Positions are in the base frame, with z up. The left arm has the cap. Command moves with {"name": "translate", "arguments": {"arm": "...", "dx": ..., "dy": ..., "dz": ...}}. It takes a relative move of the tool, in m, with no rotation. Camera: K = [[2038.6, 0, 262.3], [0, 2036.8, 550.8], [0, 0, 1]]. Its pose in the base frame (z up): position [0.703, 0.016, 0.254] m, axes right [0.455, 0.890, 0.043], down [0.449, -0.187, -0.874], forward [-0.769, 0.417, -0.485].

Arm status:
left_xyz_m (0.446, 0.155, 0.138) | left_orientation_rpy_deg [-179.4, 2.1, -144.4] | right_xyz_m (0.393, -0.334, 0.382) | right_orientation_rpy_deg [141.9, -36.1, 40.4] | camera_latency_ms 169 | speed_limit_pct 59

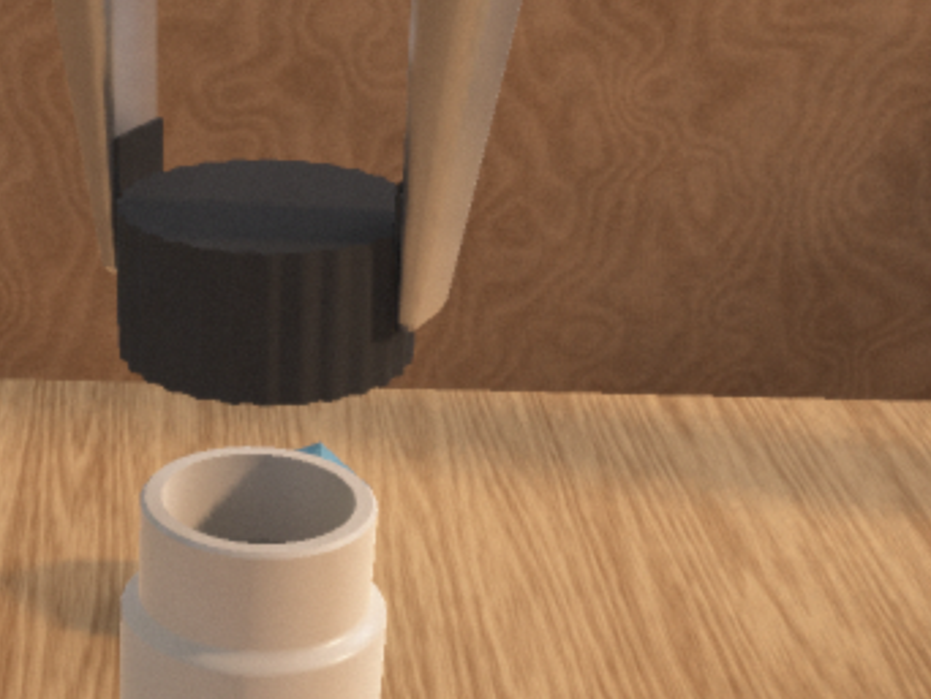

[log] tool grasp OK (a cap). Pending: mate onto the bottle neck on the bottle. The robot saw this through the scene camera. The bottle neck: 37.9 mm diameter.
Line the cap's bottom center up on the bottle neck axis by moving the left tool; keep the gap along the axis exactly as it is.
{"name": "translate", "arguments": {"arm": "left", "dx": 0.003, "dy": -0.002, "dz": 0.000}}
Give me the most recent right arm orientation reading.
[141.9, -36.1, 40.4]
